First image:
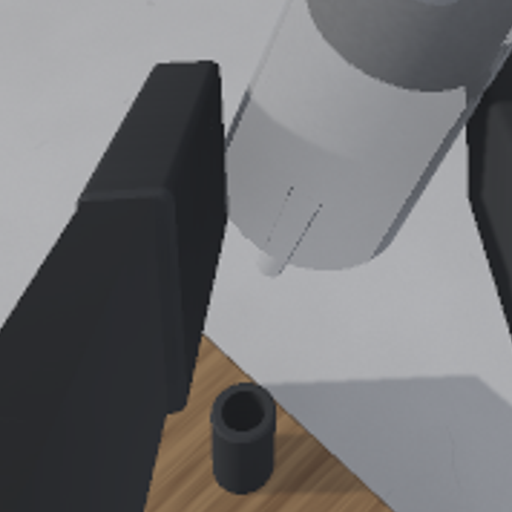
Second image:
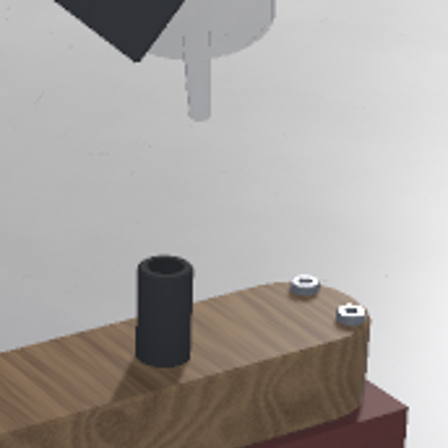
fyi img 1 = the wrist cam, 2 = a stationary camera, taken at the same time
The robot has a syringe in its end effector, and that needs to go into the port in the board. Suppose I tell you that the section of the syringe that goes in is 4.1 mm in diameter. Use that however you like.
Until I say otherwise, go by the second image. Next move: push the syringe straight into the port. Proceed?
No. Tilt the syringe's upper end 4° right and 15° away from the camera, pivoting on its tip. Shift the syringe 4 mm left and 4 mm away from the camera. Then guide it straight in.
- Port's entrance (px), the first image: (243, 410)
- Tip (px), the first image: (270, 265)
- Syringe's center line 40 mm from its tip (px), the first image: (380, 55)
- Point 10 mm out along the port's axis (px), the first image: (243, 371)
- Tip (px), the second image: (200, 114)
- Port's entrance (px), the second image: (165, 266)
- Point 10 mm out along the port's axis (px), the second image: (167, 205)
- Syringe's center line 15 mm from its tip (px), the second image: (195, 26)
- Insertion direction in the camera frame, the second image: [-0.03, 0.83, 0.55]
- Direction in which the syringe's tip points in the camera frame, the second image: [0.04, 0.66, 0.75]
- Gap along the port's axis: 26 mm
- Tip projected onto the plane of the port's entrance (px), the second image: (194, 278)
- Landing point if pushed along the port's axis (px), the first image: (267, 375)
